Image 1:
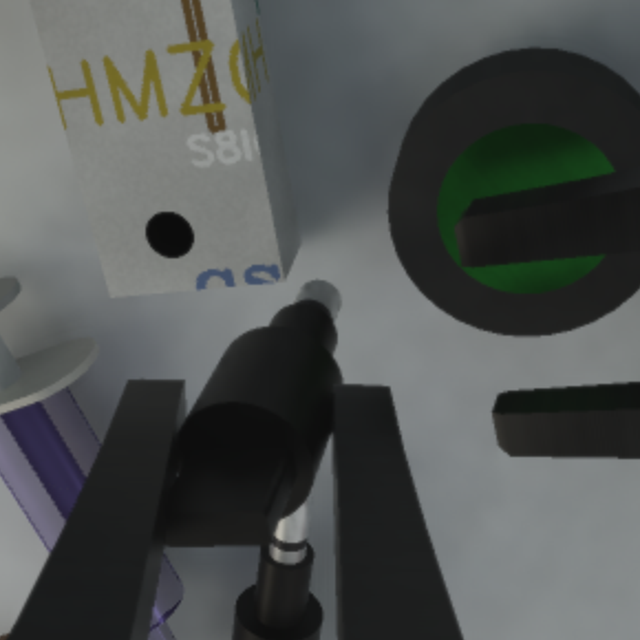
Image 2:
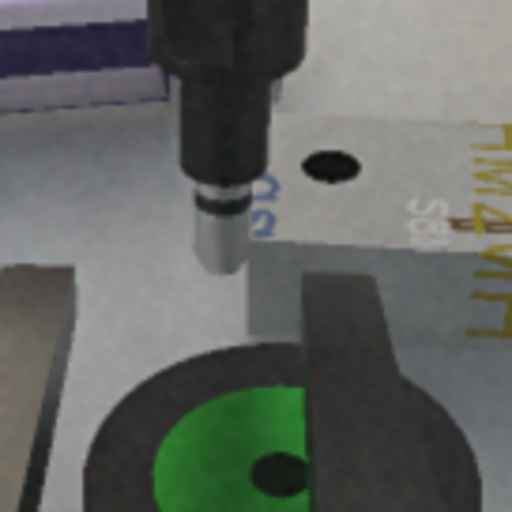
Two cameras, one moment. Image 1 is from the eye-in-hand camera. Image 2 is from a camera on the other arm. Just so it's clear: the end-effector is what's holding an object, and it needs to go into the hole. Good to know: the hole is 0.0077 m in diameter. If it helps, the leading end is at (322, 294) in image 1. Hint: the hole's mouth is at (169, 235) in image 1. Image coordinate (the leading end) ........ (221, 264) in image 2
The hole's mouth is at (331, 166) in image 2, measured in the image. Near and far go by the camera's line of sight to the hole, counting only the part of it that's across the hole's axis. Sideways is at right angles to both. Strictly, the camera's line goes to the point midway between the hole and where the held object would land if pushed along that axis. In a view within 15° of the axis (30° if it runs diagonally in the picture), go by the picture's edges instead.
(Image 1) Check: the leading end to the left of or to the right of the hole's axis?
right
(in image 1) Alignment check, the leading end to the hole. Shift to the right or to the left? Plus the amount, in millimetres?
left, 24.7 mm
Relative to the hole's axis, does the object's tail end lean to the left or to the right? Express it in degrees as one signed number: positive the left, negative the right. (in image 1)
2.3
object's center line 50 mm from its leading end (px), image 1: (238, 474)
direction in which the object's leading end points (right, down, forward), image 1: [0.23, -0.47, 0.85]
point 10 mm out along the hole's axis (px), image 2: (334, 100)
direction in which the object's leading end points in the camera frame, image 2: [-0.01, 0.81, 0.59]
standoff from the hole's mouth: 0.2 mm
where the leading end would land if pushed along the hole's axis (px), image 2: (221, 265)
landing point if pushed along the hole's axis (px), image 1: (322, 293)
